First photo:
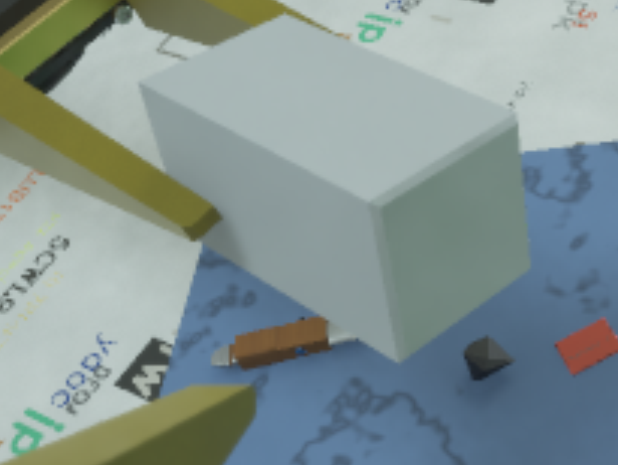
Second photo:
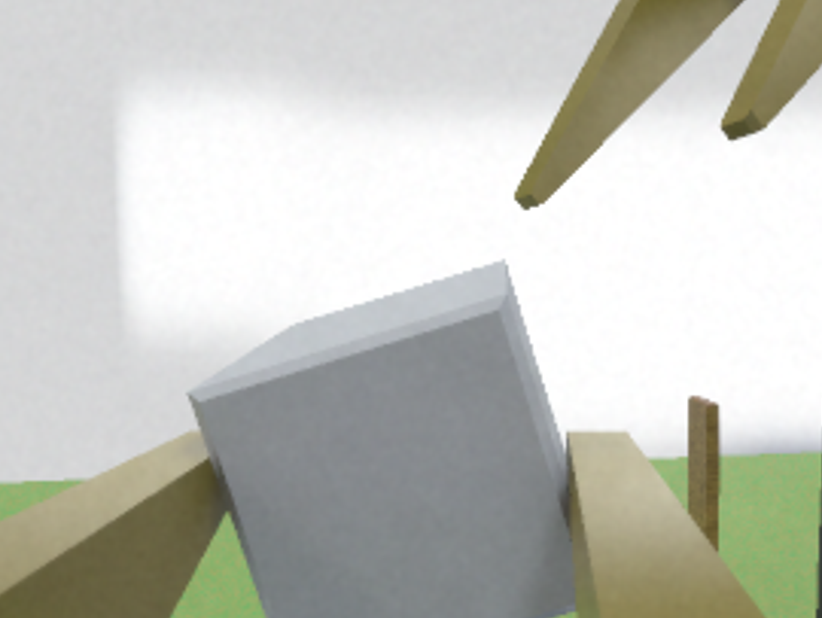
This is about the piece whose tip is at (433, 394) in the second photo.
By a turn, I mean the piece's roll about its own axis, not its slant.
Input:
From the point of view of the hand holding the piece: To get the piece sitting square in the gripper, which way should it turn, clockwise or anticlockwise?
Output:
Clockwise

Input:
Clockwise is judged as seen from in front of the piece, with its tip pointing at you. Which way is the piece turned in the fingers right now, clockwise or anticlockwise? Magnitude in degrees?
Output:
Clockwise, 17°

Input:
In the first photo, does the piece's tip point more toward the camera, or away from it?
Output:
Toward

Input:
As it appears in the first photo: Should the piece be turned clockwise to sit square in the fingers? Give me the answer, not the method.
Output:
No

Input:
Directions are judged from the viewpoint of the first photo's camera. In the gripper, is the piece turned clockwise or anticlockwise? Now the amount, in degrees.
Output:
Clockwise, 17°
